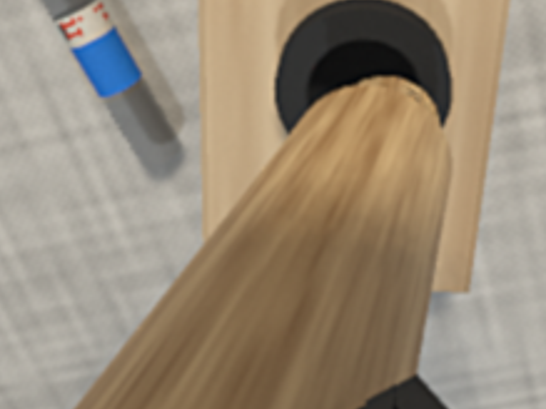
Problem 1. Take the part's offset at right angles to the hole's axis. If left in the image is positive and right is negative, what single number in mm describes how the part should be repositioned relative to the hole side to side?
+4 mm

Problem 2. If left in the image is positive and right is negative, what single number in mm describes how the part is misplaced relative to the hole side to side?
-4 mm

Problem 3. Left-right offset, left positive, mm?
-4 mm

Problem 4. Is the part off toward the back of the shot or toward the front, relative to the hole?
Toward the back

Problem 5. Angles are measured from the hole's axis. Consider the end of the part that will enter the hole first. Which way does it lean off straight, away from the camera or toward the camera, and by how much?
Away from the camera, 10°

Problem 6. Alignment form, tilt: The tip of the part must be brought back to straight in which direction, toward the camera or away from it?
The tip must be brought back 10° toward the camera.

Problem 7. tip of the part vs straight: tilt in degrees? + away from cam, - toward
+10°

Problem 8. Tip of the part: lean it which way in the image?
Left

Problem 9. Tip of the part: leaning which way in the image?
Right

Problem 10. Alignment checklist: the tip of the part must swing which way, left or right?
left
